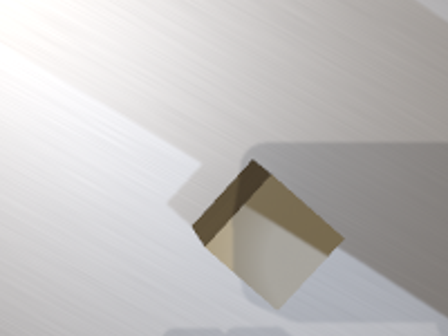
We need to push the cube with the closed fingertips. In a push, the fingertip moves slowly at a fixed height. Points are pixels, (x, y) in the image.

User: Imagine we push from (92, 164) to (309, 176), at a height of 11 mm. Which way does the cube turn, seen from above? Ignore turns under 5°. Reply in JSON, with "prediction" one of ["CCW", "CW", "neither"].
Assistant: {"prediction": "CW"}
